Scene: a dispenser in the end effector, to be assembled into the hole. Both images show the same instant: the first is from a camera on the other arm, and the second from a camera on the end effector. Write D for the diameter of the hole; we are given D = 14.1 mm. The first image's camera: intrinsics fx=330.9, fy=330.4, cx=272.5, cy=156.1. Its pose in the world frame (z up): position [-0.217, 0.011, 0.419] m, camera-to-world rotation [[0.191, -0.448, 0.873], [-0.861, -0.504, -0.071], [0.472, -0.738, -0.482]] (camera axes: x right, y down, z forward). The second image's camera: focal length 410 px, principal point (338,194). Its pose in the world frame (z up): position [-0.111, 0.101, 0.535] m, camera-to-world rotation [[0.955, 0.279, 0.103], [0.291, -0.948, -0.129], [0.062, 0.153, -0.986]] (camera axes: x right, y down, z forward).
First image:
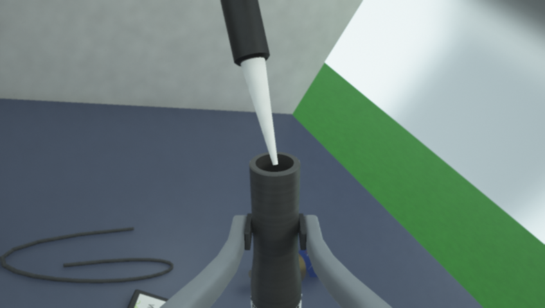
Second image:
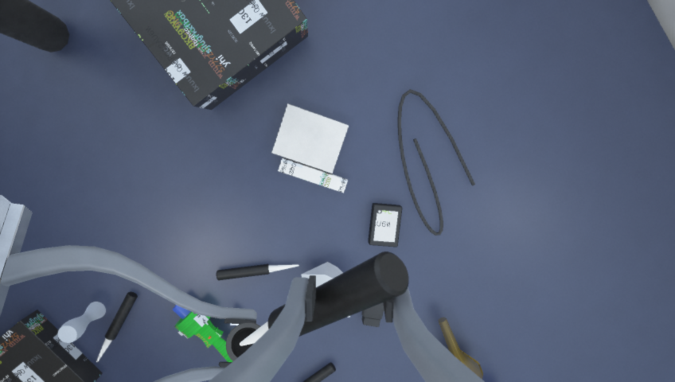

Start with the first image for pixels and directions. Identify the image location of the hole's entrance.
(274,162)
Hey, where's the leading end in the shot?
(275,164)
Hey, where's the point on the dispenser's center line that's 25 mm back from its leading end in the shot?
(260,95)
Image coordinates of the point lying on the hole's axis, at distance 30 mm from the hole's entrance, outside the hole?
(273,80)
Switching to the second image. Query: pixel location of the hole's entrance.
(247,343)
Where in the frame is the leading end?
(241,343)
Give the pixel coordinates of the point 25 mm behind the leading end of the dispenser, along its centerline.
(266,331)
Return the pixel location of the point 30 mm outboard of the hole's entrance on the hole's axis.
(246,343)
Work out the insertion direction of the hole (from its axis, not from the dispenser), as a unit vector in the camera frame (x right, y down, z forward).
[-0.20, 0.33, 0.92]
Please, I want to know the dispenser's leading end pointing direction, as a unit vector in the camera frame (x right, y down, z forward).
[-0.58, 0.45, 0.68]
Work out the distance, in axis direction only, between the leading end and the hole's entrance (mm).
0.5
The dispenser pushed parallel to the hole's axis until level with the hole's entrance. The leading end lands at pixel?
(241,343)
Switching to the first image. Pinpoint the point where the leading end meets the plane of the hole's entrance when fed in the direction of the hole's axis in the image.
(275,165)
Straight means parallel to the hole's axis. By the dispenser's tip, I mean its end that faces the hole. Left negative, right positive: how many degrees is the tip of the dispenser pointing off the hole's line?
12°
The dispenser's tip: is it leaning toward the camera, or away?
toward
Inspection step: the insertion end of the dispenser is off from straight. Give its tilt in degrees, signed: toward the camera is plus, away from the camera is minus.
25°
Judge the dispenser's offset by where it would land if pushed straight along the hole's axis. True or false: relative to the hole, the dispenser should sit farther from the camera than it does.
True
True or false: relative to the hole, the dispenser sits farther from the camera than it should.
False
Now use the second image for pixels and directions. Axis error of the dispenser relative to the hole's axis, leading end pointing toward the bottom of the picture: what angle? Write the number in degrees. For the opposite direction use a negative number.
11
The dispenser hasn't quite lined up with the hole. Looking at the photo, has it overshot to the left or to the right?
It has overshot to the left.
